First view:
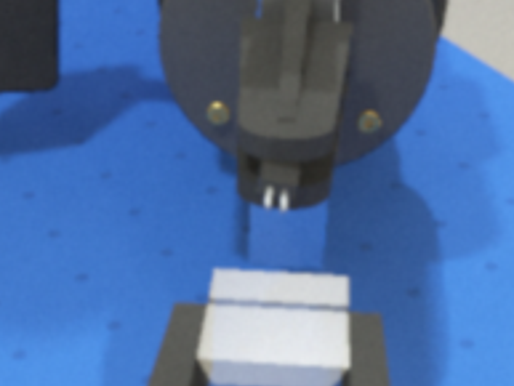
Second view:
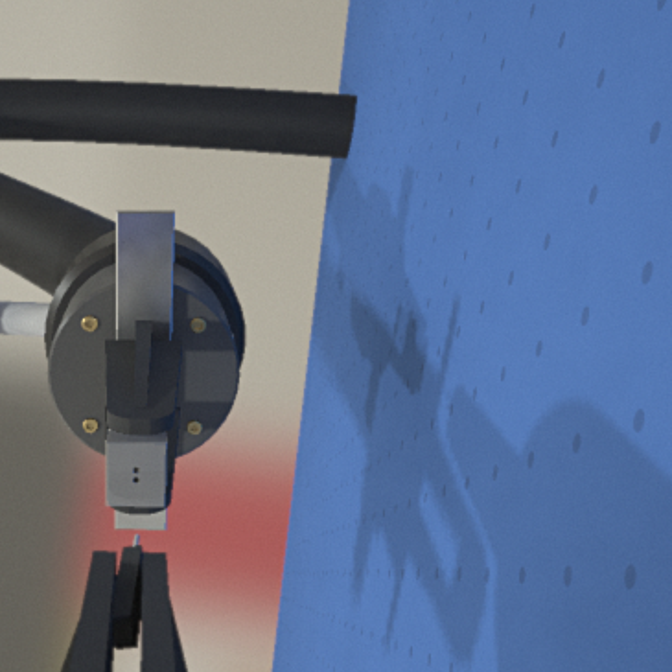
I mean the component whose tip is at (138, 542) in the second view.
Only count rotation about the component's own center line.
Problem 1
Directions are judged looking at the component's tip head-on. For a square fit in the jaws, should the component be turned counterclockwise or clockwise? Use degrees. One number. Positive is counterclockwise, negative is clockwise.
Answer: 11.6
